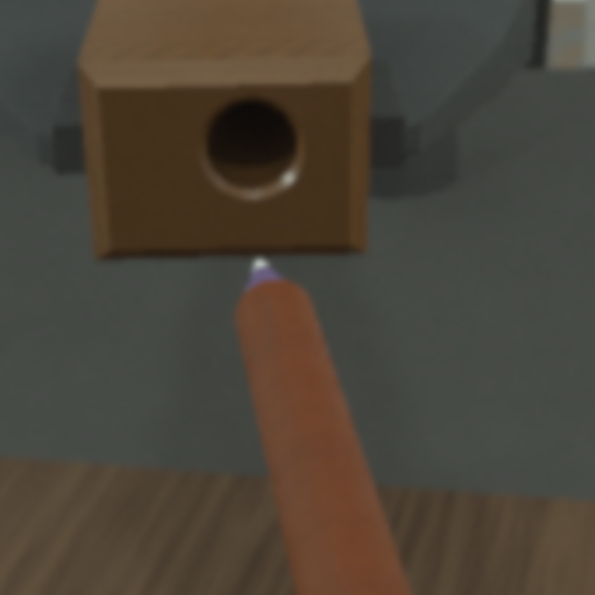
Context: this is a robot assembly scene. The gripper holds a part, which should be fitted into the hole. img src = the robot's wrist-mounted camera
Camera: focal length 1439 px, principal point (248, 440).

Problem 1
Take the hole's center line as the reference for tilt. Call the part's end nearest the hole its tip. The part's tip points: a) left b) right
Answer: a
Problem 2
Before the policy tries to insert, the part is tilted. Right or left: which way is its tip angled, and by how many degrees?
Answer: Left, 6 degrees
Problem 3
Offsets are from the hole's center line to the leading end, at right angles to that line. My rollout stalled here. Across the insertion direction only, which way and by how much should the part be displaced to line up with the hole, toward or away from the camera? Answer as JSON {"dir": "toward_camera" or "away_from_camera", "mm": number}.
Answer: {"dir": "toward_camera", "mm": 6.6}
